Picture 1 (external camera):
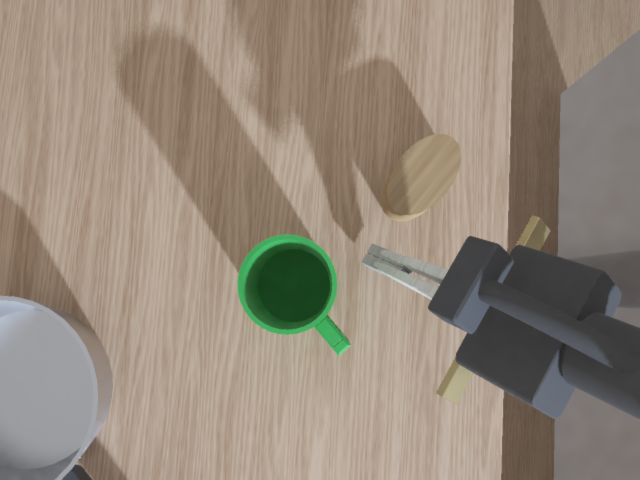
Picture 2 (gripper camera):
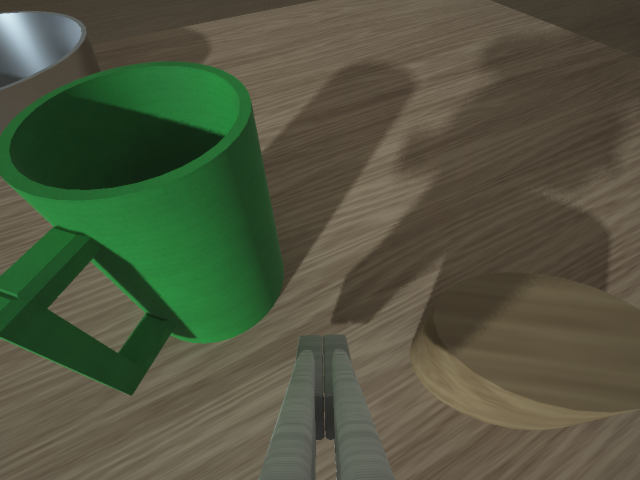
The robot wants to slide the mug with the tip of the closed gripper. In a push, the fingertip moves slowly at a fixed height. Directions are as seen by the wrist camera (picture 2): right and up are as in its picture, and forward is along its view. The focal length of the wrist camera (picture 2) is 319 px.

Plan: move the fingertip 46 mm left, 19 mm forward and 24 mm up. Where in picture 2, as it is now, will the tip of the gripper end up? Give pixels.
(222, 285)

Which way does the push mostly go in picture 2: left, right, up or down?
left

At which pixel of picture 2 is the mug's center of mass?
(183, 239)

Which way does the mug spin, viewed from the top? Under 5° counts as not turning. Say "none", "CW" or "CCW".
none

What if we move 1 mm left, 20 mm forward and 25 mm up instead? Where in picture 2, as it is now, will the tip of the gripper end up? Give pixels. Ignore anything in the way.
(319, 282)

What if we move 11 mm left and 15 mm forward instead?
(297, 338)

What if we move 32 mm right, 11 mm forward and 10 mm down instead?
(395, 363)

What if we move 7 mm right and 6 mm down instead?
(339, 365)
